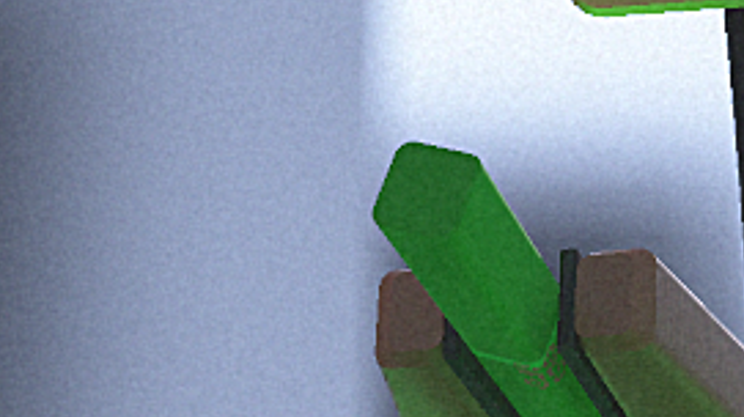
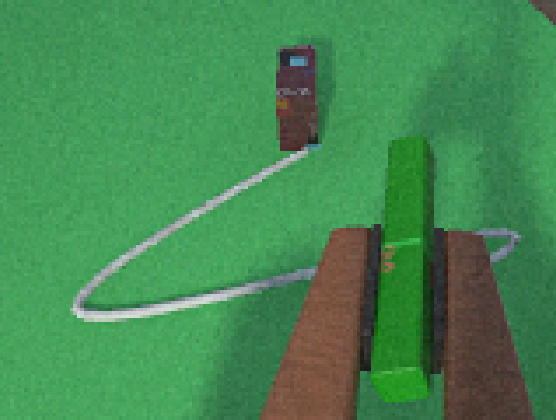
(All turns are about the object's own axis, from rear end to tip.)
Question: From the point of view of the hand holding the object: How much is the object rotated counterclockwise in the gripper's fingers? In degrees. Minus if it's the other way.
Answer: +19
